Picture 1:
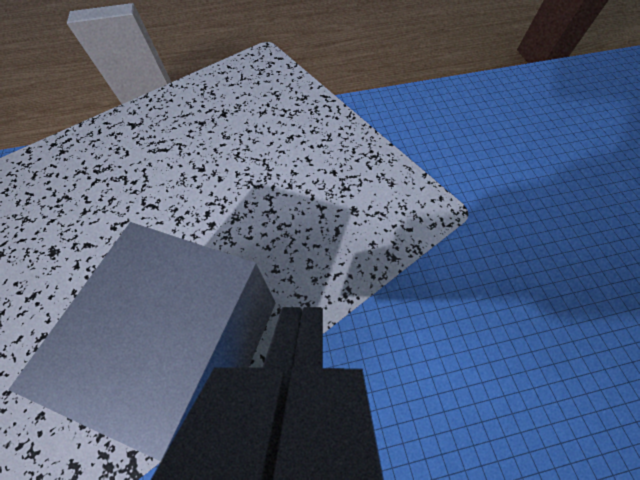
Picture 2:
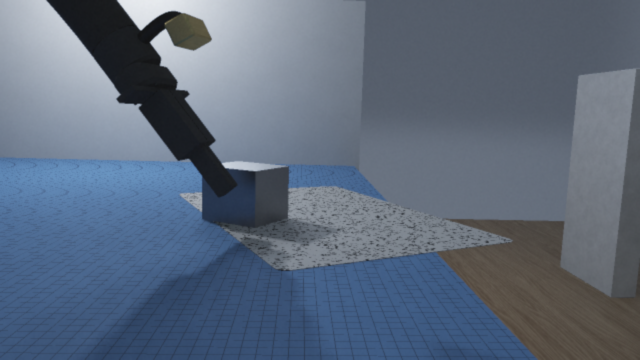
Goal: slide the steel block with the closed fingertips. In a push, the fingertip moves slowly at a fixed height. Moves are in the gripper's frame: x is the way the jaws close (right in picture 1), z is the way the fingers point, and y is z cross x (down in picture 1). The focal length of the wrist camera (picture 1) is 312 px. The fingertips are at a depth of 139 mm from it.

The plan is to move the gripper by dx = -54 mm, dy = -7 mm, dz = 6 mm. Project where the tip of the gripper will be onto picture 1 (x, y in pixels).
(186, 305)

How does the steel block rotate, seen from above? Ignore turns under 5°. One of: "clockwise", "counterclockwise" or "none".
counterclockwise
